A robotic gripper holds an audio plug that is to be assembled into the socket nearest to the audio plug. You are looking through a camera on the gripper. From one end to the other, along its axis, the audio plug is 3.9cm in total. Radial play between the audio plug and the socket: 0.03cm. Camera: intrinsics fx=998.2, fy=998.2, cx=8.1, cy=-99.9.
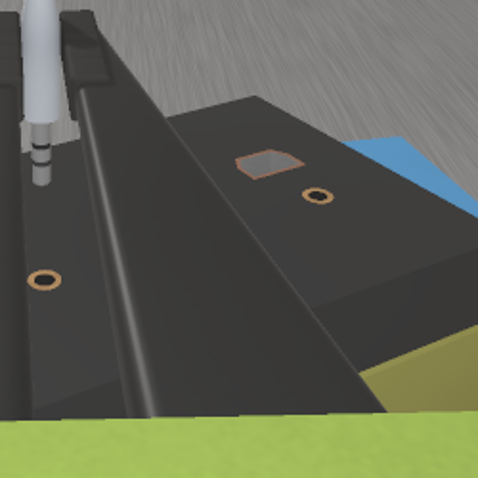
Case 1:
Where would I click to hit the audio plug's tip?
[41, 182]
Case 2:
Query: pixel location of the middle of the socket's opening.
[44, 280]
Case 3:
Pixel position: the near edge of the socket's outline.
[44, 286]
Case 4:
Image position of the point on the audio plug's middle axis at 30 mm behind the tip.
[40, 33]
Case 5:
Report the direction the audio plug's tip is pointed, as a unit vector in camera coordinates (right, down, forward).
[0.02, 0.97, 0.25]
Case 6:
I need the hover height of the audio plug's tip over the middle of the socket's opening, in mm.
19.2 mm
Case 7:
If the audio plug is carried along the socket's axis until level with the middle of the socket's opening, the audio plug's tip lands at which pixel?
[44, 274]
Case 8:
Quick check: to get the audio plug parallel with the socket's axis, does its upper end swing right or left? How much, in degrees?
Left, 1 degree
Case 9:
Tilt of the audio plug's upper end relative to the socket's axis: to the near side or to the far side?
Near side
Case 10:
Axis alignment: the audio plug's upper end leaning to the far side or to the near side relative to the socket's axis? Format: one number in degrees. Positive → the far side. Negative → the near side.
-2
